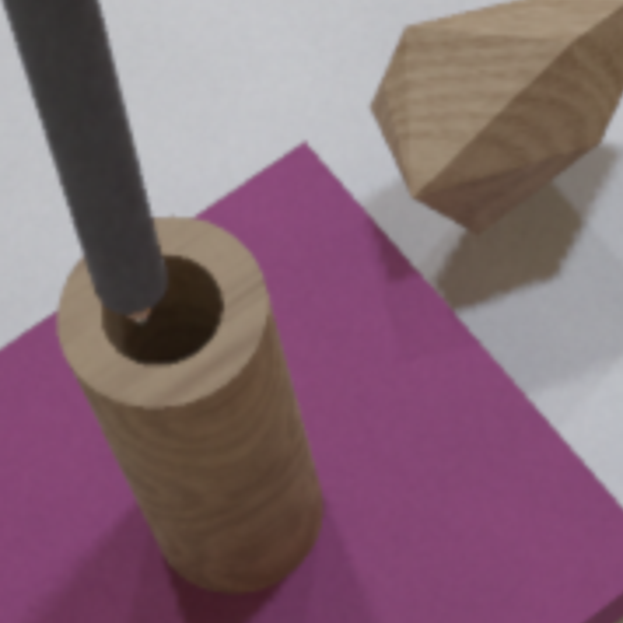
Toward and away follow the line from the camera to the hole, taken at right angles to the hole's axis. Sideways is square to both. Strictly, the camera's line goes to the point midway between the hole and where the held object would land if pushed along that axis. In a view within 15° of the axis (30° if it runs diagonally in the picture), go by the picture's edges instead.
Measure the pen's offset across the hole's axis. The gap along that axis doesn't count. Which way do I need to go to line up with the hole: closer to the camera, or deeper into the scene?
Deeper into the scene.
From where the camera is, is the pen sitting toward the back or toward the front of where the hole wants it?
front
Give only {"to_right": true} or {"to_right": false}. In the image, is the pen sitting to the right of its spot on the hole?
{"to_right": false}
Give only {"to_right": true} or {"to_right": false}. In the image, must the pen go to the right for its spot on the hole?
{"to_right": true}
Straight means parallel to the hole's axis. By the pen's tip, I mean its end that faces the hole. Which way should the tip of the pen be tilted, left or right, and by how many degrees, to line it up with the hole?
Right, 3 degrees
